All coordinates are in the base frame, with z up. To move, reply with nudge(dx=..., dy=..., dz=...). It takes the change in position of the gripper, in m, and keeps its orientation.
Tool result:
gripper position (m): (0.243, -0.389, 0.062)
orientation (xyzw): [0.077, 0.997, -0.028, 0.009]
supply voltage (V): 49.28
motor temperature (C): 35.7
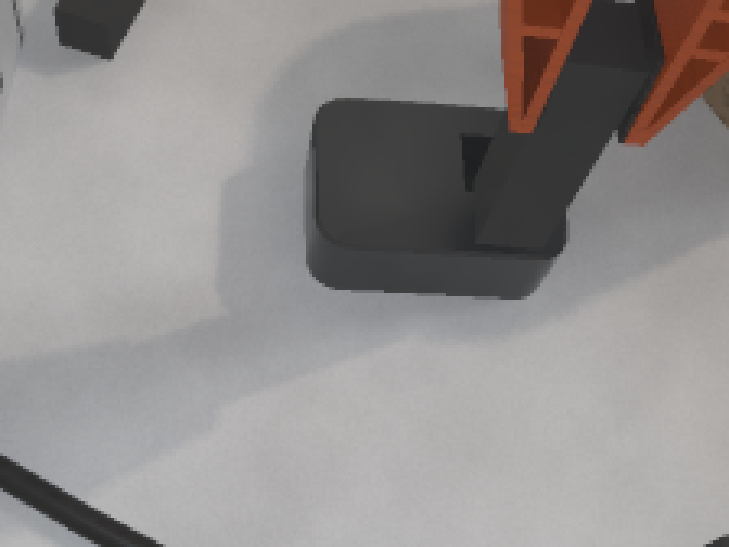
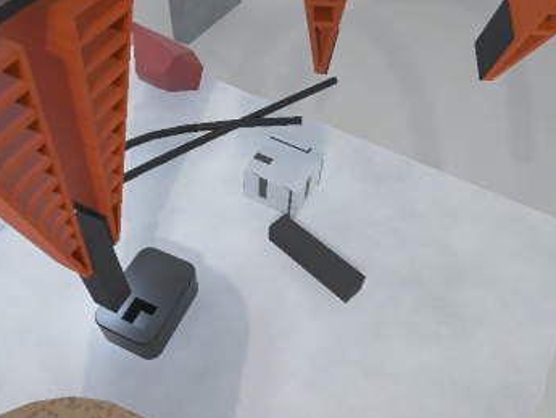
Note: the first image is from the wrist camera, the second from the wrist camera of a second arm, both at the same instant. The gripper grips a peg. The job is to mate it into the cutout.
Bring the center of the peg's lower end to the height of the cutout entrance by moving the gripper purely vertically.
nudge(dx=0.000, dy=0.000, dz=-0.004)

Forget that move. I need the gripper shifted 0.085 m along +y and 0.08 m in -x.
nudge(dx=-0.080, dy=0.085, dz=0.000)

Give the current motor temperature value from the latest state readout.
35.7 C
